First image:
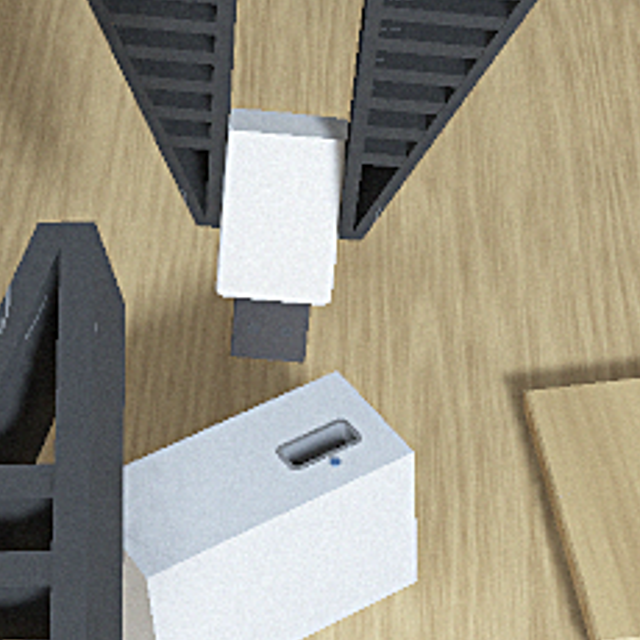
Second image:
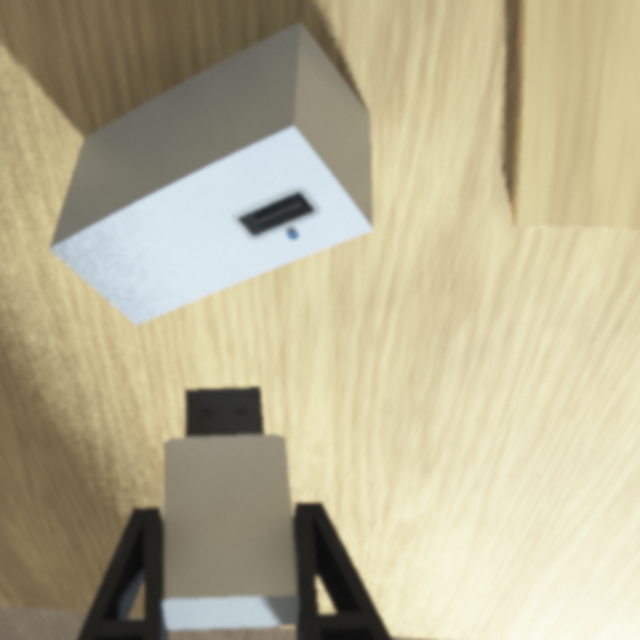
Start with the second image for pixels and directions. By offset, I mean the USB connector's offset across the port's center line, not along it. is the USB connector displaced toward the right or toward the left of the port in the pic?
toward the left
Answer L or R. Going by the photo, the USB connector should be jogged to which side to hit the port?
R
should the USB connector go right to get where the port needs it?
yes
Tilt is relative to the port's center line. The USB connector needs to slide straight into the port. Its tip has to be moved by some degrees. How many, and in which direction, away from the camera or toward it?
10 degrees, toward the camera.
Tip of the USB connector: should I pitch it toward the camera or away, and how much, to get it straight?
Toward, 10°
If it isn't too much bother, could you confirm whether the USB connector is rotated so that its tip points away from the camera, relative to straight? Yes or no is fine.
Yes
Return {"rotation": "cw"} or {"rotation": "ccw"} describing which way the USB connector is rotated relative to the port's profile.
{"rotation": "cw"}
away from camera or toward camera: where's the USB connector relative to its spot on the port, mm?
away from camera, 11 mm
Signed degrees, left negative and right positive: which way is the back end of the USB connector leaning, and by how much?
+7°
